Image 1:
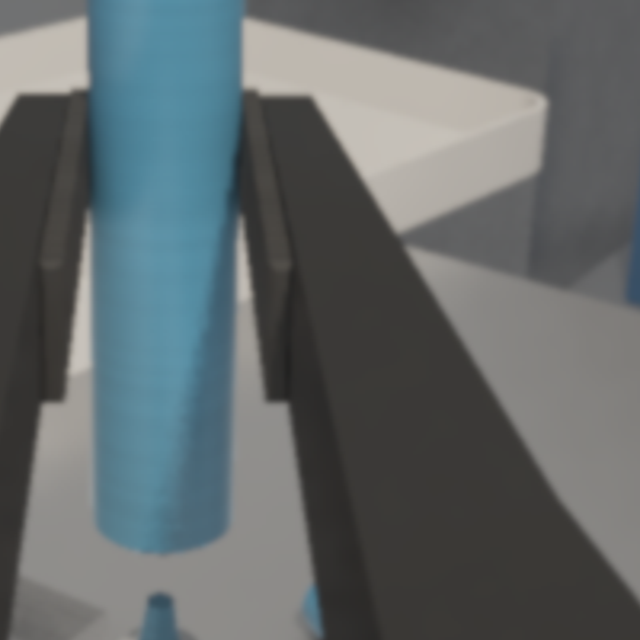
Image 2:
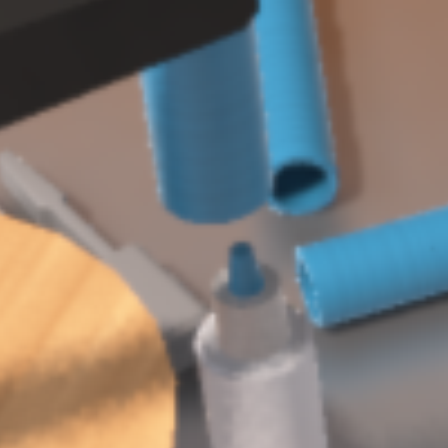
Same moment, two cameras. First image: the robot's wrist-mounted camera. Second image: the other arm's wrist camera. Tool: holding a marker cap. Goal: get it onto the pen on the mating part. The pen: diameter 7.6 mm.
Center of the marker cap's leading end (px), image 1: (162, 518)
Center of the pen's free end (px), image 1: (160, 600)
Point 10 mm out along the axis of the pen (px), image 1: (162, 494)
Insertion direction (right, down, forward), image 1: [-0.02, 0.94, 0.35]
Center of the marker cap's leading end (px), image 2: (215, 188)
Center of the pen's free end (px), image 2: (240, 249)
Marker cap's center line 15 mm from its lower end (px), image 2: (199, 66)
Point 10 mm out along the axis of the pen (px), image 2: (229, 174)
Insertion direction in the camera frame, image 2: [0.04, 0.68, 0.73]
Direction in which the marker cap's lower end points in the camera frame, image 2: [0.03, 0.70, 0.71]
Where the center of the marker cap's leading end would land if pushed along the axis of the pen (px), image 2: (226, 255)
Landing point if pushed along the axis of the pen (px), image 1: (161, 612)
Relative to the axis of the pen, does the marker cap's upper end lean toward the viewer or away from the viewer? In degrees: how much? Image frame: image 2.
Away, 1 degree
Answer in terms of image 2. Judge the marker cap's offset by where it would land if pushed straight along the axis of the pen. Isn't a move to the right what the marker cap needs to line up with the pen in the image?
Yes
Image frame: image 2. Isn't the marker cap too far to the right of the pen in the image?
No
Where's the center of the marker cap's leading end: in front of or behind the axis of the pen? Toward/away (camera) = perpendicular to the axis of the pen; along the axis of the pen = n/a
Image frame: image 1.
In front
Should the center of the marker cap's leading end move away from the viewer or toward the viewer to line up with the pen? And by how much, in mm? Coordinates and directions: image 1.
Away, 2 mm
